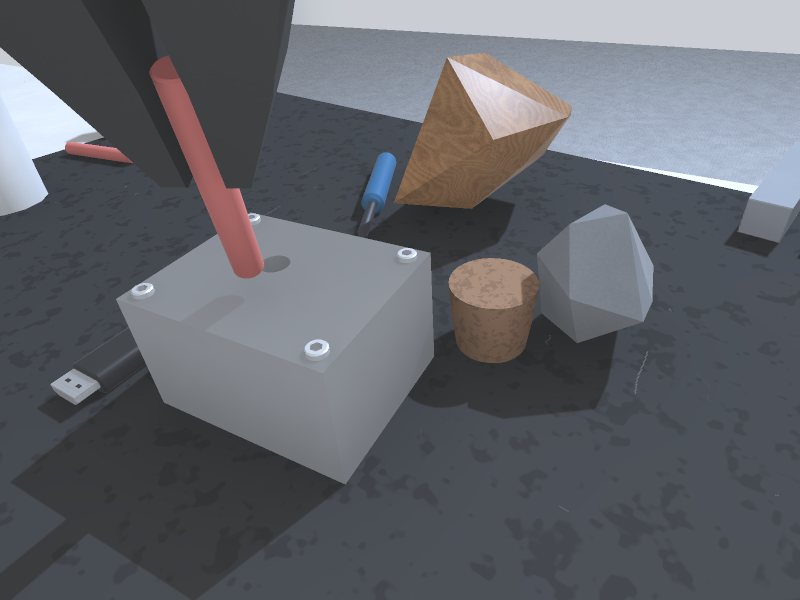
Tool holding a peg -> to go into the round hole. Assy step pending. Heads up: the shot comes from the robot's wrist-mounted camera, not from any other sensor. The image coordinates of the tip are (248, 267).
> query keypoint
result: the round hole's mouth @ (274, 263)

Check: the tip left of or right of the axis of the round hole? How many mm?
7.5 mm left
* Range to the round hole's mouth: 17.4 cm
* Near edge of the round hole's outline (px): (277, 271)
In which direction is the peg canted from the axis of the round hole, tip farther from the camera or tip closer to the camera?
Farther
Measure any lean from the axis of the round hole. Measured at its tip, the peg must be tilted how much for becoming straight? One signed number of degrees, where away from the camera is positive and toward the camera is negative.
-22°
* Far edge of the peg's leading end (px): (246, 256)
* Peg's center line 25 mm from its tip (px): (226, 208)
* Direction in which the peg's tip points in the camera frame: [-0.03, 0.54, 0.84]
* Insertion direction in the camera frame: [0.05, 0.81, 0.58]
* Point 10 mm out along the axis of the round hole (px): (268, 236)
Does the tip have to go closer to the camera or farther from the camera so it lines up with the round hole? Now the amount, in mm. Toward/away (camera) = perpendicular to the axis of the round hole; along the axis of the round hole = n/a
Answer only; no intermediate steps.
11.6 mm farther
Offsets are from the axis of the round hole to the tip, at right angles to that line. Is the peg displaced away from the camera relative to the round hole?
No
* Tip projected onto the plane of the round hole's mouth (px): (254, 288)
